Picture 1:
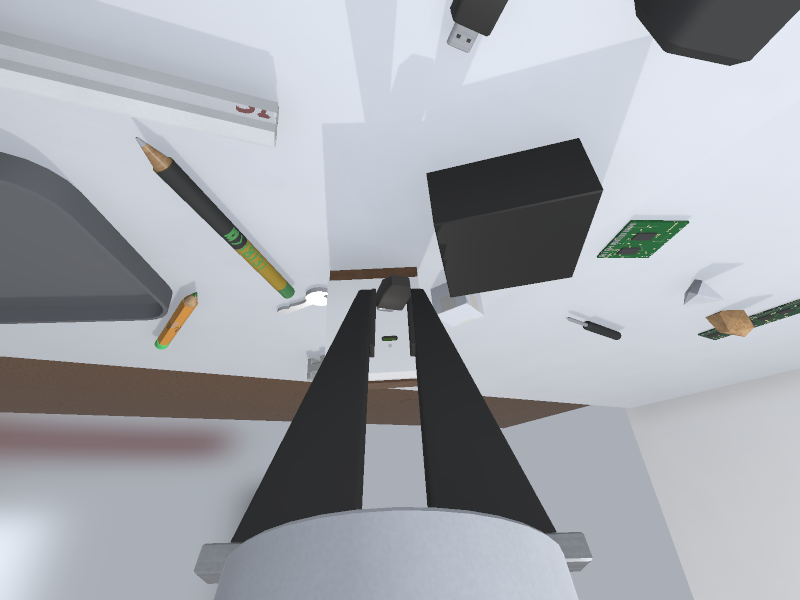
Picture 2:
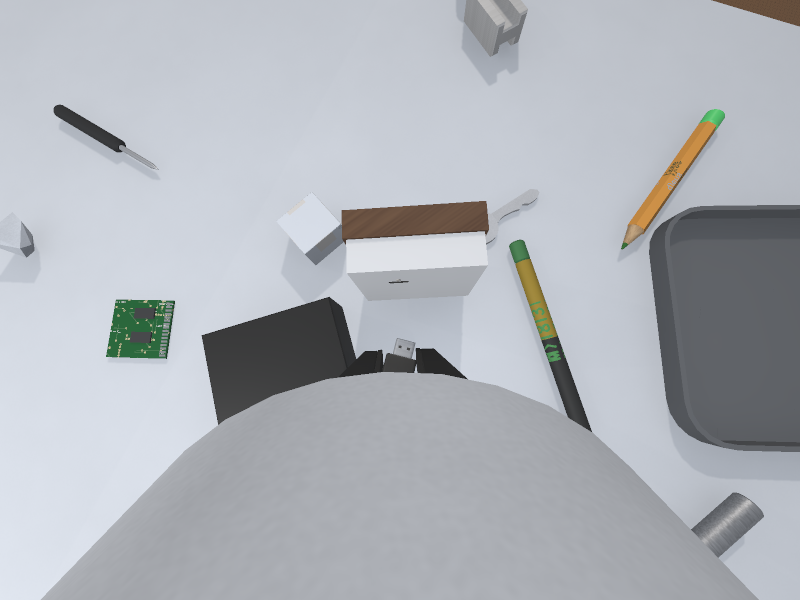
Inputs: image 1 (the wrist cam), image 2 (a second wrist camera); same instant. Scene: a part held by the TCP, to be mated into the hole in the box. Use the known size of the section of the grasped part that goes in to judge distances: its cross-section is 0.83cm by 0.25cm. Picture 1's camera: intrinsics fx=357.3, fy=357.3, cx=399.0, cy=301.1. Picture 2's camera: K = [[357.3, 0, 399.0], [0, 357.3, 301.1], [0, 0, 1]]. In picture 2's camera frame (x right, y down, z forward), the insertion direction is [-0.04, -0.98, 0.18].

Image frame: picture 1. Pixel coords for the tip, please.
(384, 309)
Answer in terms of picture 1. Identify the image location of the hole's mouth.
(389, 338)
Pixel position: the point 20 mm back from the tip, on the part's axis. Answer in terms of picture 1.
(397, 287)
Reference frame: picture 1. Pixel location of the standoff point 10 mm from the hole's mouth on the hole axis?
(389, 330)
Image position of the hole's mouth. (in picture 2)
(398, 282)
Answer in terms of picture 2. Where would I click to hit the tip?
(406, 340)
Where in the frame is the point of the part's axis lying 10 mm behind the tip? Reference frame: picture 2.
(400, 363)
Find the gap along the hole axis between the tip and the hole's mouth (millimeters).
24 mm
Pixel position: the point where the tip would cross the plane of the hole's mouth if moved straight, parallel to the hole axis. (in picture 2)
(403, 284)
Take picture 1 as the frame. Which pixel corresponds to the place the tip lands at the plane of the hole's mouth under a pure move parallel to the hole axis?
(385, 330)
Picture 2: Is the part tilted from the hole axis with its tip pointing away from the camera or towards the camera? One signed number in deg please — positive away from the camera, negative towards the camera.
-2
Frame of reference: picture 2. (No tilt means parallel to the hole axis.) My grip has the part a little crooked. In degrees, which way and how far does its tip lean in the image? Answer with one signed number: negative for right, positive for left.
-17°
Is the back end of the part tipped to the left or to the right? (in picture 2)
left
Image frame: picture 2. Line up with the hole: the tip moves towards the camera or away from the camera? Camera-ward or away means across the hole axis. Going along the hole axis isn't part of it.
towards
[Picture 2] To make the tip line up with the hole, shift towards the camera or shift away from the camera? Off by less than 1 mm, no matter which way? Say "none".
towards
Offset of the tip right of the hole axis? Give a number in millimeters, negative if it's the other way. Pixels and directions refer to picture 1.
-2
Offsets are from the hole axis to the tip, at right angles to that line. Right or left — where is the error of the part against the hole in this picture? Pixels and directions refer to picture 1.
Left
